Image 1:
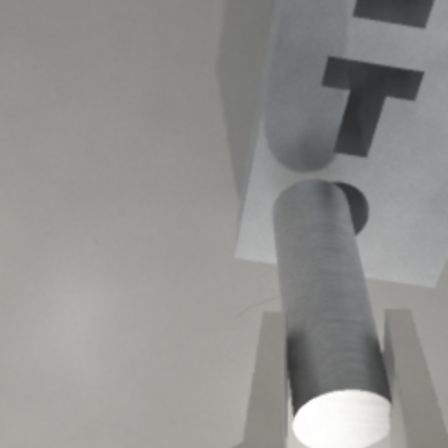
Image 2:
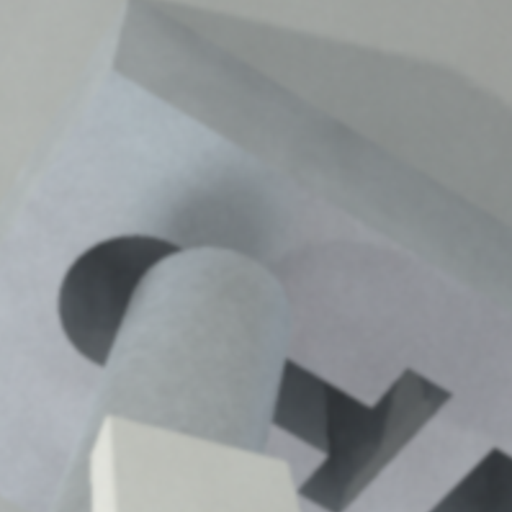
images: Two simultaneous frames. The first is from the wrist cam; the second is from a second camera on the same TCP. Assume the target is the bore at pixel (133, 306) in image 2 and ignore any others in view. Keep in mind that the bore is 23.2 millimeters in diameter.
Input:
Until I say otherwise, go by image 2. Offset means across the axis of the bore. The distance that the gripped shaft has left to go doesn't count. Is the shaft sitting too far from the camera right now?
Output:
No
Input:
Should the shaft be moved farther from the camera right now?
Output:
Yes
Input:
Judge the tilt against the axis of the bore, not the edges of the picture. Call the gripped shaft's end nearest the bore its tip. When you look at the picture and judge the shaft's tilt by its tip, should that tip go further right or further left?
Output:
The tip should go further left.
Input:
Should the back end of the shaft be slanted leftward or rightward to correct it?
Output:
It should be slanted rightward.
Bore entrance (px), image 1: [332, 214]
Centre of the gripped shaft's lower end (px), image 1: [309, 211]
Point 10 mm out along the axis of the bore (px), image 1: [334, 231]
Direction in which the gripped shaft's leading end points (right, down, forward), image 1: [-0.01, -0.75, 0.66]
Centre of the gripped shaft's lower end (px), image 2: [208, 321]
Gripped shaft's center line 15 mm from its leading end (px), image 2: [192, 375]
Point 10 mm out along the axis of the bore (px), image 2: [129, 337]
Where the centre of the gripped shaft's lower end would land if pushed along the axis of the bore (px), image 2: [211, 280]
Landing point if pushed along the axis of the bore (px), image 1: [308, 189]
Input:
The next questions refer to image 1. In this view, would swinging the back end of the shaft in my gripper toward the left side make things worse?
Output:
No
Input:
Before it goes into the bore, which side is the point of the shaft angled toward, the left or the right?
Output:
It's angled toward the left.
